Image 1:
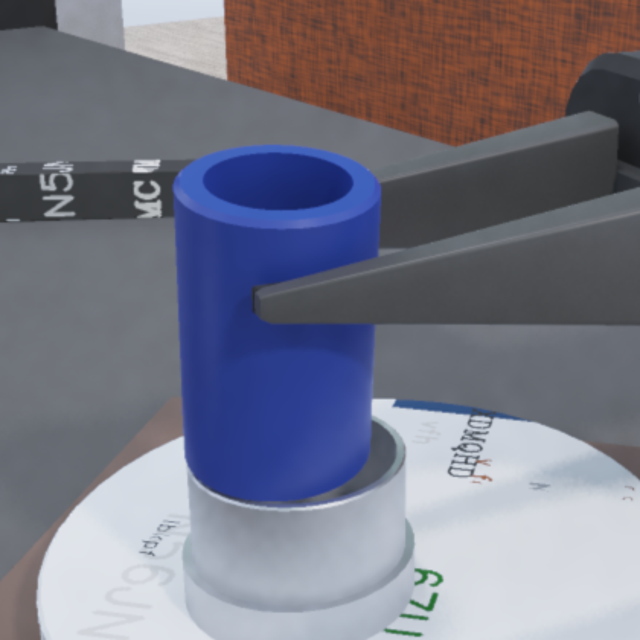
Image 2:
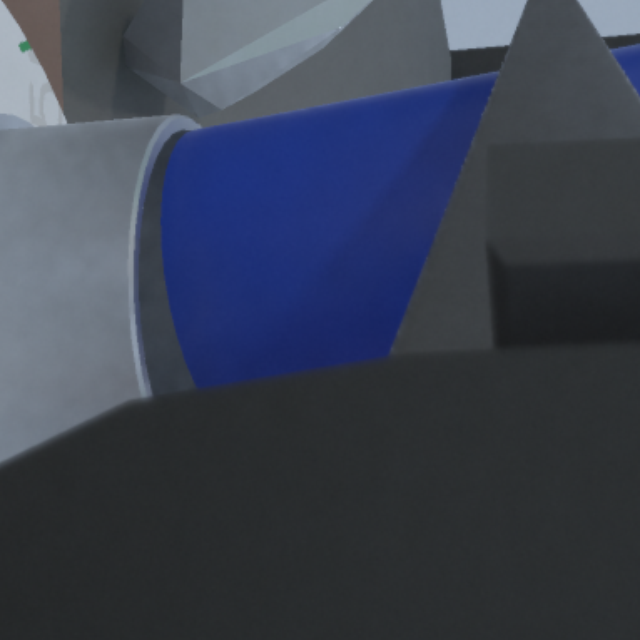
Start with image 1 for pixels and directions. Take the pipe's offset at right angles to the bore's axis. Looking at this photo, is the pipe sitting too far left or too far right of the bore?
It's sitting too far left.
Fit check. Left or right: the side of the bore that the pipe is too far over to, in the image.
Left
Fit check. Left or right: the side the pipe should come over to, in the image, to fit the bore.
Right
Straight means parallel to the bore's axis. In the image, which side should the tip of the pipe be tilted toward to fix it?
Right
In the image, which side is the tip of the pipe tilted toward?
Left
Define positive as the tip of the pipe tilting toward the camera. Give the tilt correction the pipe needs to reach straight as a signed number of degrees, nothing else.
6
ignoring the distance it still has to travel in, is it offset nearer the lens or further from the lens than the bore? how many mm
nearer the lens, 1.1 mm
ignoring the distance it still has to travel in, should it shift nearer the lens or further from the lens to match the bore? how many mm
further from the lens, 1.1 mm
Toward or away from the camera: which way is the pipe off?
Toward the camera
